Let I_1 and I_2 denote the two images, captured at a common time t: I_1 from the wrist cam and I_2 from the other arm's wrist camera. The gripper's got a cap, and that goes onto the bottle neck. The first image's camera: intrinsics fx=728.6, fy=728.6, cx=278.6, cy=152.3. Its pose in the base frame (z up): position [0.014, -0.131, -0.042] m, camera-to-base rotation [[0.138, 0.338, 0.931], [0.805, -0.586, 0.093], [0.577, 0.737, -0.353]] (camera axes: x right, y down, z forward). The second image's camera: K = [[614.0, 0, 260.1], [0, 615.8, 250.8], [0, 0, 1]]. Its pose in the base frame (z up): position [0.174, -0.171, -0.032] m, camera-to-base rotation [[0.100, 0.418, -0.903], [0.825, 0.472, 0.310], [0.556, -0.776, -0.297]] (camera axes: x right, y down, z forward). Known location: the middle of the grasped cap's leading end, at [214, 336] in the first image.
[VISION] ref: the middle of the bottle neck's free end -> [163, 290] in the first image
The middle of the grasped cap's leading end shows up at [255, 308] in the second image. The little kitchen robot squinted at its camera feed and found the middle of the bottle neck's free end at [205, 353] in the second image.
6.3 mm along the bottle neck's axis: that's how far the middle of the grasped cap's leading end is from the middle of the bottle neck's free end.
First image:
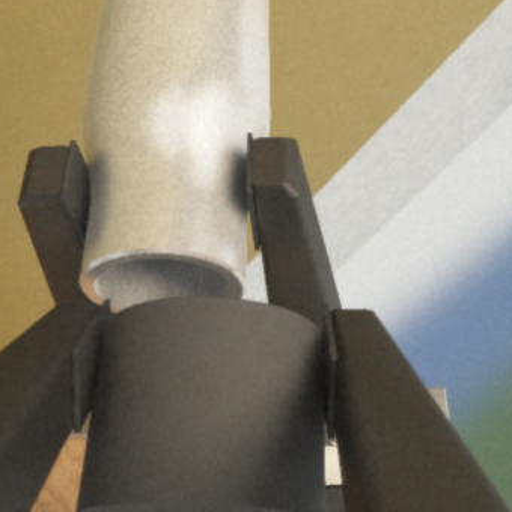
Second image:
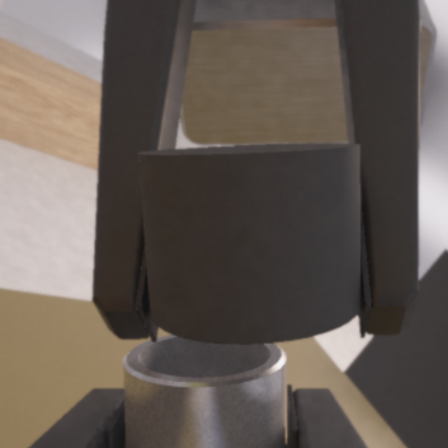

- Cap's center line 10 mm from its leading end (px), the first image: [209, 419]
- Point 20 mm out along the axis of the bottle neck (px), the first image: [150, 453]
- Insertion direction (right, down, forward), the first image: [-0.02, -0.81, 0.58]
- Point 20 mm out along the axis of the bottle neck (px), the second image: [202, 203]
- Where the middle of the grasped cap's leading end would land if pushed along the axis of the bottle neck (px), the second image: [255, 355]
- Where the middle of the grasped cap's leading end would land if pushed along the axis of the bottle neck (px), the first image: [216, 290]

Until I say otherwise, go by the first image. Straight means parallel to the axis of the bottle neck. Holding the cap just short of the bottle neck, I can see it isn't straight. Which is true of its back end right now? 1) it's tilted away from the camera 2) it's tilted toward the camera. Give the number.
1

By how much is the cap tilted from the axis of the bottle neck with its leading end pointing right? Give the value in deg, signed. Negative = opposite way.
2
